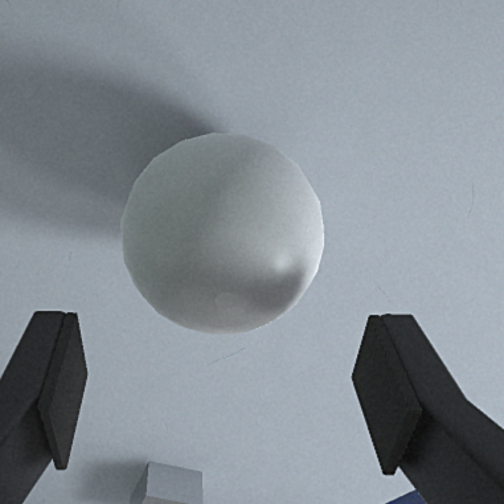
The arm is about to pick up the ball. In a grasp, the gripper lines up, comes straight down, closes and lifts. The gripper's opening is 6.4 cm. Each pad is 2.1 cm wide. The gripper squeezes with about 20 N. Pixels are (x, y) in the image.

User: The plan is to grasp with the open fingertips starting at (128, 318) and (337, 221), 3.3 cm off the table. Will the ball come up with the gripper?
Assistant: Yes
